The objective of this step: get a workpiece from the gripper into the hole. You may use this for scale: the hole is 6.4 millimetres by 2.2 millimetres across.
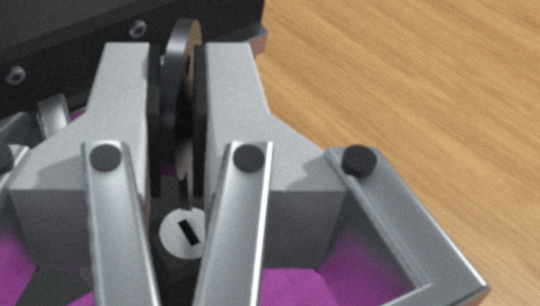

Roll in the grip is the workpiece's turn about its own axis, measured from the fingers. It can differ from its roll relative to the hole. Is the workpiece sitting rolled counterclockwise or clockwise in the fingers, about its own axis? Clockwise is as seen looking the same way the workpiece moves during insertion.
clockwise
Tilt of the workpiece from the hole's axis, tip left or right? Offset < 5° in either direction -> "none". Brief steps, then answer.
Tip at [188, 207]
30 mm back along its center line: [182, 105]
If it were straight, that would be at [190, 116]
The difference has a component of 8.4 px left
At about 5.58 px/mm, that's 8.4 / 5.58 = 1.5 mm
Its rear end leans asin(1.5 / 30) = 3° that way, so its tip points right
Answer: none
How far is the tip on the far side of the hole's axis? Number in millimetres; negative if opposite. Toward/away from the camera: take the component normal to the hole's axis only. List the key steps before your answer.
Tip at [188, 207], hole at [188, 232]
Gap along the axis ≈ 2.4 mm
Pushed straight in, it lands at [187, 213]
Its miss has a component of 18.8 px to the far side
Scale that way ≈ 4.16 px/mm
Offset = 18.8 / 4.16 = 4.5 mm
Answer: 4.5
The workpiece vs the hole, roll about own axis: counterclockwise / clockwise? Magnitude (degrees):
39° clockwise
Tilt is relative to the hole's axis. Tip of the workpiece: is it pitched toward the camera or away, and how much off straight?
Toward, 5°
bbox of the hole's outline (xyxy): [176, 218, 200, 247]
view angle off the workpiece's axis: 37°
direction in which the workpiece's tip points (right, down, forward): [0.06, 0.75, 0.66]
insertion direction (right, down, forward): [0.01, 0.69, 0.72]
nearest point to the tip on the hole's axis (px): [188, 226]
